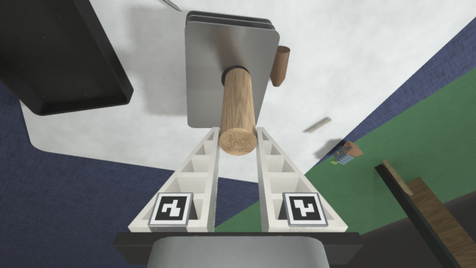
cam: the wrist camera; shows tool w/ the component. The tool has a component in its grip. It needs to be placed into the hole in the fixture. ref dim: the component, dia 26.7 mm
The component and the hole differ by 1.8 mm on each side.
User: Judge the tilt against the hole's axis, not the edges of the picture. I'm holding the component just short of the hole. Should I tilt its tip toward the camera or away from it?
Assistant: Toward the camera.
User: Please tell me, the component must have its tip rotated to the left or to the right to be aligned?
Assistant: To the left.
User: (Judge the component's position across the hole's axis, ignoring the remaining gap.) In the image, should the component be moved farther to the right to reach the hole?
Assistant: No
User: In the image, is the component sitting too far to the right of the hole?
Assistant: Yes
